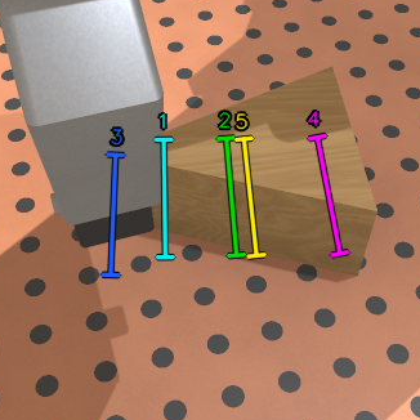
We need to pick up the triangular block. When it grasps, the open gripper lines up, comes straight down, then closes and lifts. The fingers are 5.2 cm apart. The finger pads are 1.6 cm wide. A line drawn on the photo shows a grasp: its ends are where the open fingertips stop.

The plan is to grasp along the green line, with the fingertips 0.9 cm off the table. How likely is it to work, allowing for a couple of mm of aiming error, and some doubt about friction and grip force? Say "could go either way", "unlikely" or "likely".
likely
